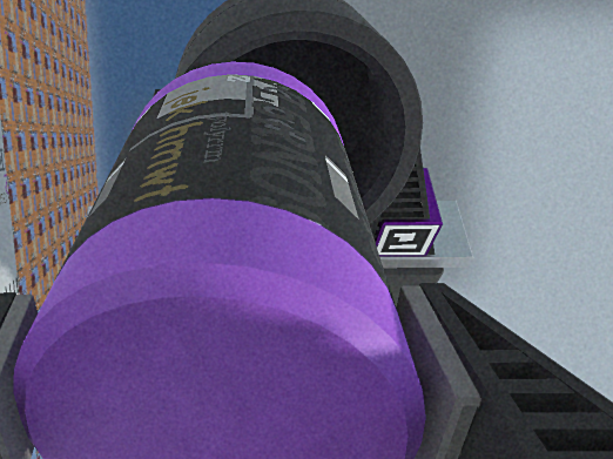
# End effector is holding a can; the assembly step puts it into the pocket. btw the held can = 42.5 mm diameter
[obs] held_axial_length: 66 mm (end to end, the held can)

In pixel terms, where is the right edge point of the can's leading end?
[331, 154]
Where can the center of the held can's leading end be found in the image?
[232, 168]
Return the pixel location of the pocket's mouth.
[288, 149]
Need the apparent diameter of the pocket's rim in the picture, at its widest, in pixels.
212 px
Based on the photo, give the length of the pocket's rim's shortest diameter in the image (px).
189 px
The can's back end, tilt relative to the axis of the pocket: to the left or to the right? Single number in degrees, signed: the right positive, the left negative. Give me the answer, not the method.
-3
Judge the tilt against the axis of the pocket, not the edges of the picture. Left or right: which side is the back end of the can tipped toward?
Left
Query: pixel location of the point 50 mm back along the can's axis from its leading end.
[217, 335]
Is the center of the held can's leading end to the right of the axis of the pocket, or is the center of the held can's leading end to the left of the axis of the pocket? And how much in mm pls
Left, 11.7 mm
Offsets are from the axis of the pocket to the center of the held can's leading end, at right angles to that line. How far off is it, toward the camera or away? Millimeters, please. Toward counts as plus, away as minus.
+2.6 mm
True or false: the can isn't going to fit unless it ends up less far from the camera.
False
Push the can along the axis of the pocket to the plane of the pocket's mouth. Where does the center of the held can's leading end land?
[232, 147]
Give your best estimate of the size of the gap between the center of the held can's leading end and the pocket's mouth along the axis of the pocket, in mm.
10.8 mm
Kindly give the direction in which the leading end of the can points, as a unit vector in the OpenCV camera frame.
[0.13, -0.57, 0.81]
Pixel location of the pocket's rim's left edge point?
[188, 165]
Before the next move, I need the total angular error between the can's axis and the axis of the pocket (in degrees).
3°
